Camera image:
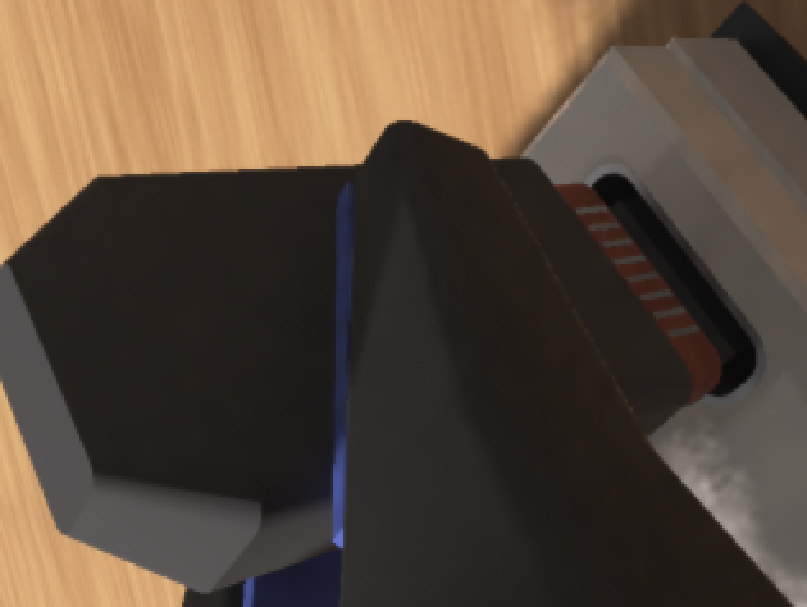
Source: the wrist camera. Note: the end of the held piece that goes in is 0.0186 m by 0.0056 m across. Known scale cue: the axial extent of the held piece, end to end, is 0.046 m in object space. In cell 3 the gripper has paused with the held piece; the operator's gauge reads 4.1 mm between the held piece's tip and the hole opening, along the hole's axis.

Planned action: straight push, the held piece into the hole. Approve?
Not yet. Roll the held piece 2.1 deg clockwise, as seen from its back end. Then guide it straight in.
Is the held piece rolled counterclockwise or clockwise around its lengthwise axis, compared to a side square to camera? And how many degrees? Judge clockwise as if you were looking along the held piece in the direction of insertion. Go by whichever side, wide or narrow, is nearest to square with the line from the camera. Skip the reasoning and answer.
counterclockwise, 30.3 deg
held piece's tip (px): (631, 290)
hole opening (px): (662, 281)
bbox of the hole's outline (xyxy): [580, 172, 754, 396]
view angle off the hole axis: 34.4 deg
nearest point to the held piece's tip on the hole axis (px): (630, 288)
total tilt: 2.0 deg
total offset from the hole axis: 0 mm
